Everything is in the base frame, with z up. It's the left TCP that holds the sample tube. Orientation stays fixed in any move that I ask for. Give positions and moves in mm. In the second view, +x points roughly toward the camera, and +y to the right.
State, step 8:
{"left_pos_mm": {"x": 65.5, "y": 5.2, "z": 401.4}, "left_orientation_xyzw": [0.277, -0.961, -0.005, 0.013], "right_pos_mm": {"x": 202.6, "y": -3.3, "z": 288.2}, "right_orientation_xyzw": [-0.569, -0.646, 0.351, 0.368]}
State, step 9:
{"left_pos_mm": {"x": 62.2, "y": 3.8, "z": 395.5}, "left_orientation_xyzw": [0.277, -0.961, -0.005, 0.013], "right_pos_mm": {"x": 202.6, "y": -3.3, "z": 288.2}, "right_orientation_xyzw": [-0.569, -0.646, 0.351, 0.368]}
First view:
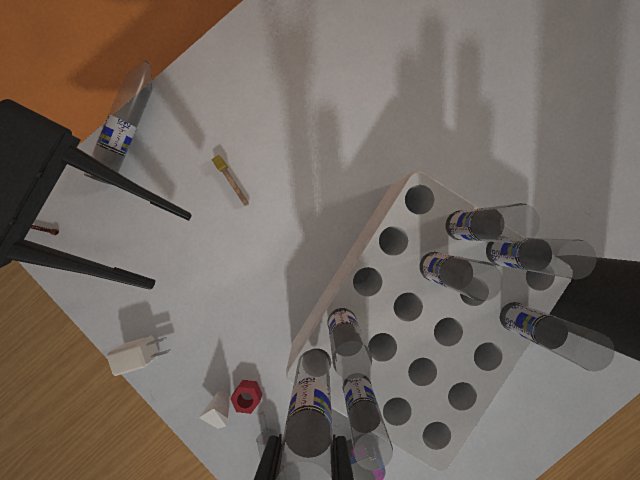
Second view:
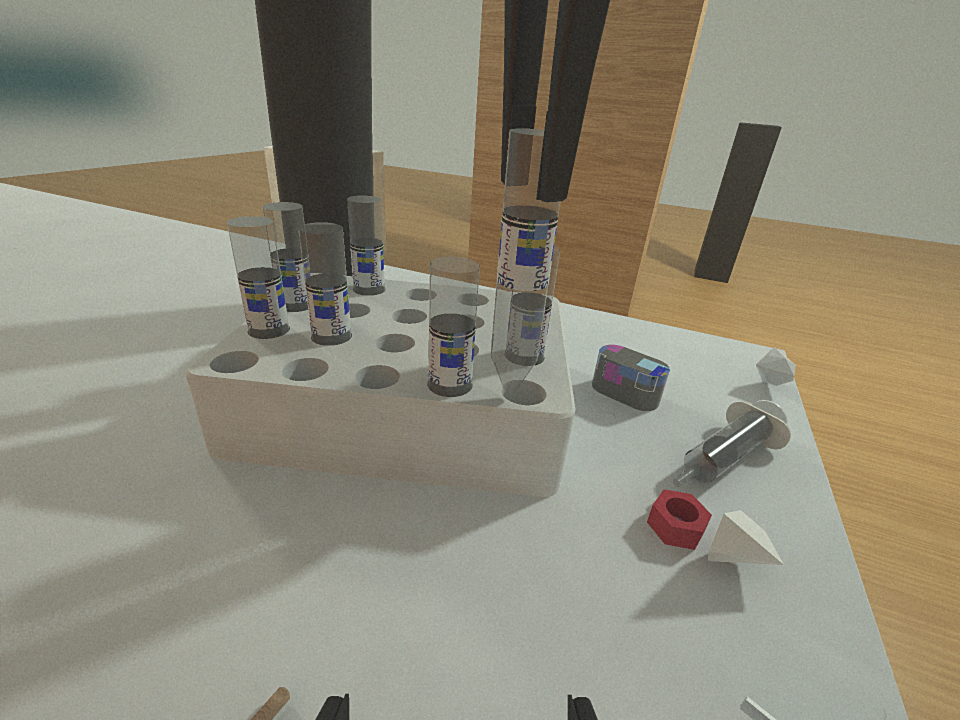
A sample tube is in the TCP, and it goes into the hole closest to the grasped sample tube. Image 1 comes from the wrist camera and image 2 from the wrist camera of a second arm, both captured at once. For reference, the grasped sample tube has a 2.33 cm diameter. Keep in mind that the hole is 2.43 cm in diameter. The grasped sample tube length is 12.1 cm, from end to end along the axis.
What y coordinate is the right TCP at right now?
-3.3

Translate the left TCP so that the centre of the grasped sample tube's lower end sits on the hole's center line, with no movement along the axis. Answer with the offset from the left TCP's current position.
{"x": -7.0, "y": 7.6, "z": 0.0}

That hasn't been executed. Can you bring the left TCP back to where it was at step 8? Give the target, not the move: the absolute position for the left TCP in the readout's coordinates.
{"x": 65.5, "y": 5.2, "z": 401.4}
